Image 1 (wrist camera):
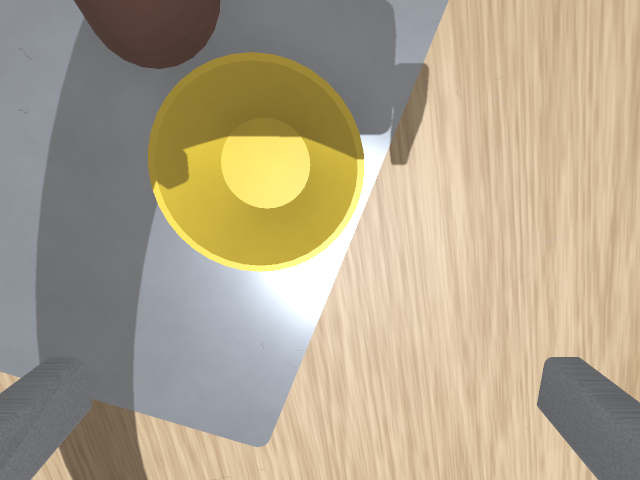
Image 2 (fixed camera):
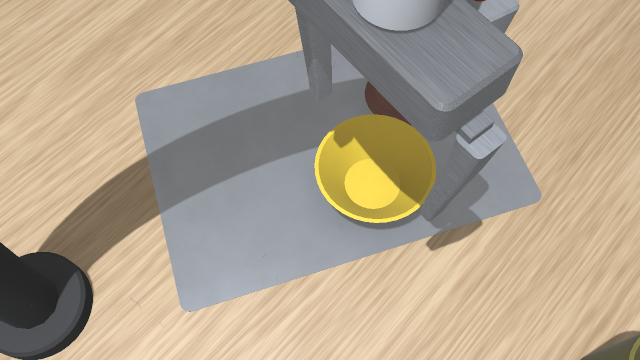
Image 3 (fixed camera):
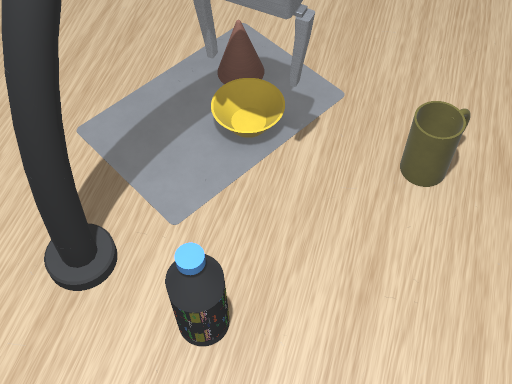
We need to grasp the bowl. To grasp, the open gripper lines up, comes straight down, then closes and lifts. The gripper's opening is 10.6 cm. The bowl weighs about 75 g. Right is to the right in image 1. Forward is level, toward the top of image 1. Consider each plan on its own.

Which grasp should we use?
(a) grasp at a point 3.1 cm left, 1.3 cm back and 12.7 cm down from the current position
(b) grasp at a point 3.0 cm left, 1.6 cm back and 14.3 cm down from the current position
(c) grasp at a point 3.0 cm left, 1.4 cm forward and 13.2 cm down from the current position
(c)

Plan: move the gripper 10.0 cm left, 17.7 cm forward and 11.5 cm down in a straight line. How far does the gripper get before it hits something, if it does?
All the way
